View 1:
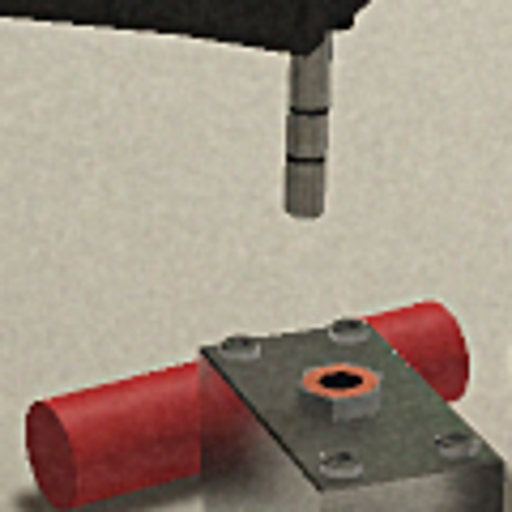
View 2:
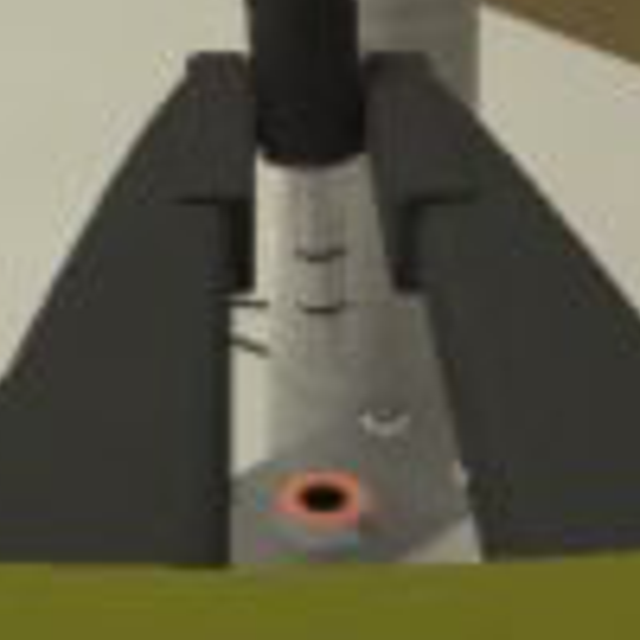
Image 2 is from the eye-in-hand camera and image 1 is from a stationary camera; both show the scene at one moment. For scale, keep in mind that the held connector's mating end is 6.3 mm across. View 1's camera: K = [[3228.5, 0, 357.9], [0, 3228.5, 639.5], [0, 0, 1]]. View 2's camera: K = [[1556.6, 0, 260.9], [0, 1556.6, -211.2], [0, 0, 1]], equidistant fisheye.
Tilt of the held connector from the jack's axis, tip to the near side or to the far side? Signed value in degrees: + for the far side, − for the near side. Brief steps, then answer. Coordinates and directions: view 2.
Tip at (328, 363)
30 mm back along its center line: (312, 147)
If it were straight, that would be at (334, 149)
The difference has a component of 2.5 px to the far side
At about 3.76 px/mm, that's 2.5 / 3.76 = 0.7 mm
Its top leans asin(0.7 / 30) = 1° that way, so its tip points to the near side
Answer: -1
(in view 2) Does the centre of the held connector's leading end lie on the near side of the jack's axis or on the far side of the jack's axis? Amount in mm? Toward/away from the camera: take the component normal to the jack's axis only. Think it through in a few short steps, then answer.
View 2: tip at (328, 363), jack at (323, 498)
View 1: tip at (303, 215), jack at (340, 381)
Let g be the gap along the axis, d the offset away from view 2's camera, and s the offset to the right in view 2
s ≈ 0.1 mm
In view 2 it looks 17.0 mm out along the axis: 0.78 g + 0.63 d = 17.0
In view 1 it looks -5.4 mm across the axis (right is positive): 0.91 d - 0.41 s = -5.4
Solving: g = 26.6 mm, d = -5.9 mm
Answer: Near side, 5.9 mm
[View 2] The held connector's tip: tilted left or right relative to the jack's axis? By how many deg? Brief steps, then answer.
Tip at (328, 363)
30 mm back along its center line: (312, 147)
If it were straight, that would be at (334, 149)
The difference has a component of 22.4 px left
At about 8.63 px/mm, that's 22.4 / 8.63 = 2.6 mm
Its top leans asin(2.6 / 30) = 5° that way, so its tip points right
Answer: Right, 5°
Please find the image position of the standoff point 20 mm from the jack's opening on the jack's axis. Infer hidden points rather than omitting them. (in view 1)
(339, 261)
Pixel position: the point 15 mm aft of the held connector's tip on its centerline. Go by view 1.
(307, 120)
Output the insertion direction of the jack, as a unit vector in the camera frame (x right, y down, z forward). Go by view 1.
[0.00, 0.87, 0.48]
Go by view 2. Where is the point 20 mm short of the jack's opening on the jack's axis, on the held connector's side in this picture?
(327, 380)
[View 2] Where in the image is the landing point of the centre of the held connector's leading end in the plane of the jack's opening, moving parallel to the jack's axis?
(323, 525)
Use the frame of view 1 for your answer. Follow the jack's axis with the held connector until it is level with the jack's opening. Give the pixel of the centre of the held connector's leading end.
(305, 375)
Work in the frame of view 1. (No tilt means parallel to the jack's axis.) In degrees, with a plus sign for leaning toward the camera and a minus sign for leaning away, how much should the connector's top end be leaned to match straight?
+4°
